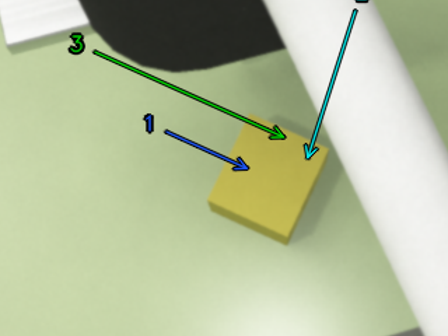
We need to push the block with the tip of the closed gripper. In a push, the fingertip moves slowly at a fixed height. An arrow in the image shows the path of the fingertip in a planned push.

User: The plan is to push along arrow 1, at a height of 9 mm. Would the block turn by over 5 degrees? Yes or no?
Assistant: No
